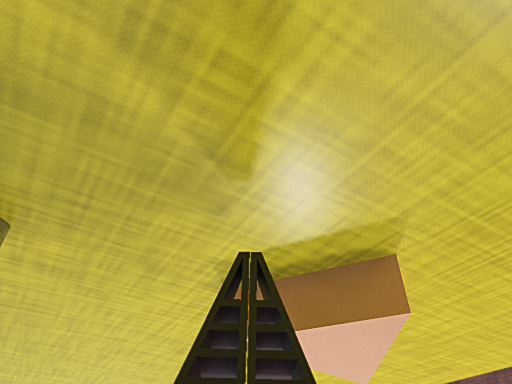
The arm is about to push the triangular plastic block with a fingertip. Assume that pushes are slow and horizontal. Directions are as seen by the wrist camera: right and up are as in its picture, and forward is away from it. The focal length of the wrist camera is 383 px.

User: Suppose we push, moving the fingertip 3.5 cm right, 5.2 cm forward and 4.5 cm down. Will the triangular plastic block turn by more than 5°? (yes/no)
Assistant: no

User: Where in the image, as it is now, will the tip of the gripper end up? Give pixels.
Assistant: [330, 340]
